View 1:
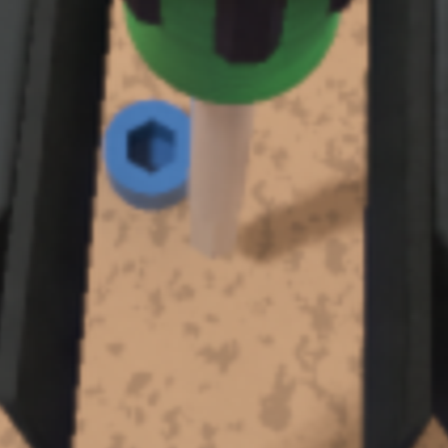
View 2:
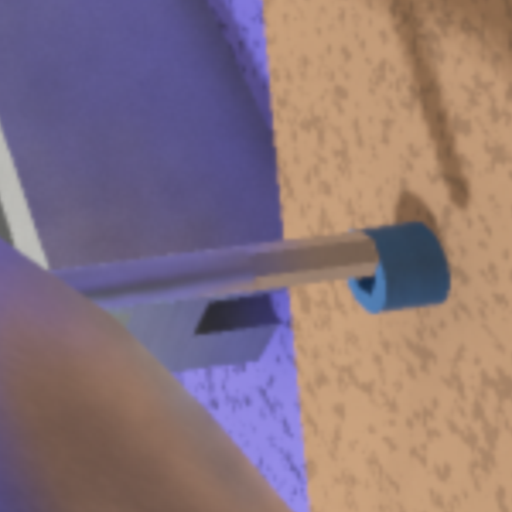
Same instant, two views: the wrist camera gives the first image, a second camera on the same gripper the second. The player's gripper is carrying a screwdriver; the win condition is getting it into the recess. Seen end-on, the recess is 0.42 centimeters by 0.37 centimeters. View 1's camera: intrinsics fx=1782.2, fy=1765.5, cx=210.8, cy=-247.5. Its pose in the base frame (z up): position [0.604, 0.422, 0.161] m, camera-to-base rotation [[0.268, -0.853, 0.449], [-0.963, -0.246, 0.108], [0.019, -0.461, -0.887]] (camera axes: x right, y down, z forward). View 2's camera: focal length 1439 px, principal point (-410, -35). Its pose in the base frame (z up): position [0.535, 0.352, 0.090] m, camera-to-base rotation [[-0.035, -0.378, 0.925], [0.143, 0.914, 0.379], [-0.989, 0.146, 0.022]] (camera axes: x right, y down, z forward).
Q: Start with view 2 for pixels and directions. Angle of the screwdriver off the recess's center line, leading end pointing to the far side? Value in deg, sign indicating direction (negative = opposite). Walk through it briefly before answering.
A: Leading end at (369, 252)
10 mm back along its center line: (245, 268)
If it were straight, that would be at (246, 269)
The difference has a component of 1.4 px to the far side
At about 4.7 px/mm, that's 1.4 / 4.7 = 0.3 mm
Its tail end leans asin(0.3 / 10) = 2° that way, so its leading end points to the near side
=> -2
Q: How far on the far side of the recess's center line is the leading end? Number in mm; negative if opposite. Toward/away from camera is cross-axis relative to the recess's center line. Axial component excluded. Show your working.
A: View 2: leading end at (369, 252), recess at (363, 271)
View 1: leading end at (213, 234), recess at (151, 146)
Let g be the gap along the axis, d the offset away from view 2's camera, and s the offset downward in view 2
s ≈ -1.4 mm
In view 2 it looks -0.8 mm out along the axis: 0.91 g + 0.41 d = -0.8
In view 1 it looks -6.4 mm out along the axis: 0.26 g + 0.91 d - 0.32 s = -6.4
Solving: g = 2.9 mm, d = -8.3 mm
=> -8.3
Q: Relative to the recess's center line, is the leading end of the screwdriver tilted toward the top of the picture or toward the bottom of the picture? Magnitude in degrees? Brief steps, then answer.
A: Leading end at (369, 252)
10 mm back along its center line: (245, 268)
If it were straight, that would be at (246, 269)
The difference has a component of 1.7 px toward the top of the picture
At about 12.77 px/mm, that's 1.7 / 12.77 = 0.1 mm
Its tail end leans asin(0.1 / 10) = 1° that way, so its leading end points toward the bottom of the picture
=> down, 1°
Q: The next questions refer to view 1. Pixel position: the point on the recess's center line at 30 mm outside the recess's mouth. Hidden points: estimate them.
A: (146, 14)
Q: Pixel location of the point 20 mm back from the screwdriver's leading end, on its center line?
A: (219, 153)
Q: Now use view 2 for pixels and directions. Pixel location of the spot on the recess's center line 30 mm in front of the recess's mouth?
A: (18, 320)
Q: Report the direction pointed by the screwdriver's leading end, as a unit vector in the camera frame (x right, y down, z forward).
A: [0.99, -0.14, -0.05]
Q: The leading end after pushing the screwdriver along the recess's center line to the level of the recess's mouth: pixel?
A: (405, 247)
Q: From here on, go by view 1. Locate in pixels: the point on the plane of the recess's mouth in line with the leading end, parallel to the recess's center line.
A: (212, 243)
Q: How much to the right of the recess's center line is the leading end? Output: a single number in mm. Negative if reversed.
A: 4.5
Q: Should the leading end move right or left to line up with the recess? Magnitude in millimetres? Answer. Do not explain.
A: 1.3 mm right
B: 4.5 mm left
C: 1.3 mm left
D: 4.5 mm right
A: B
